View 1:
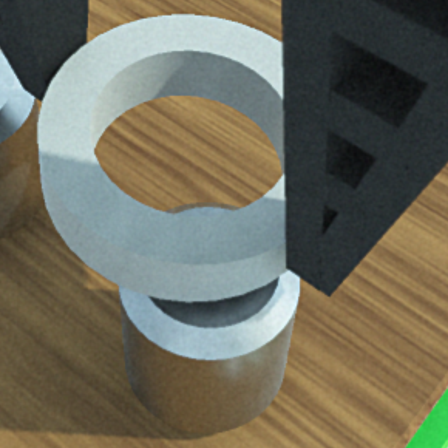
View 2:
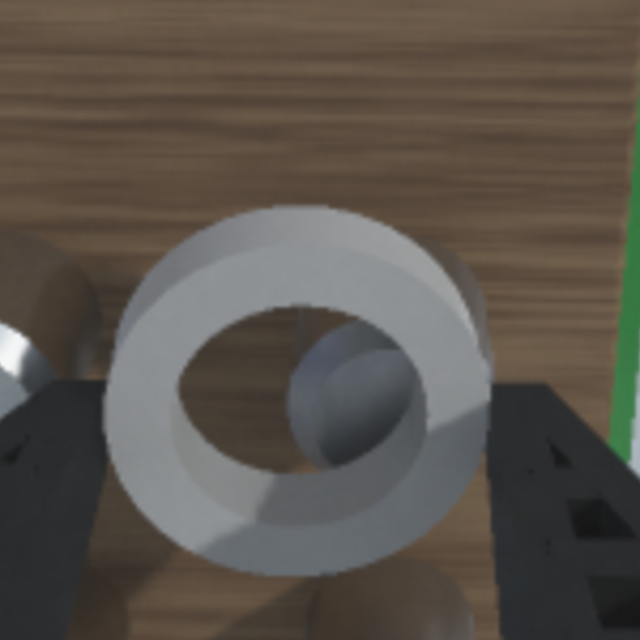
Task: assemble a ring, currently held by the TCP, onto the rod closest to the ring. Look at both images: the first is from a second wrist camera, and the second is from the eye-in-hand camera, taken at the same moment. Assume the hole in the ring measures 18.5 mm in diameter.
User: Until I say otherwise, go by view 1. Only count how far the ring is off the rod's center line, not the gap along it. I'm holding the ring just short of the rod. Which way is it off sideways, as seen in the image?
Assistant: Left.

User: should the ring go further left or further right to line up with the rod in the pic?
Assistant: further right

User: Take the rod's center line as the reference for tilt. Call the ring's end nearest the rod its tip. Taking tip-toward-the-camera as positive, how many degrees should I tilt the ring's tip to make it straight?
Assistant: 3.3 degrees

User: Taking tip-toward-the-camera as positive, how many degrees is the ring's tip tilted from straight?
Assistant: -3.3 degrees

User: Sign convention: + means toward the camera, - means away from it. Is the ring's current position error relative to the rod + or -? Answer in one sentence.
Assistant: The error is -.

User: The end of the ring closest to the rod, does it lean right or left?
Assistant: It leans left.

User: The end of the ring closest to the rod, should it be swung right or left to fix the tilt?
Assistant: It should be swung right.
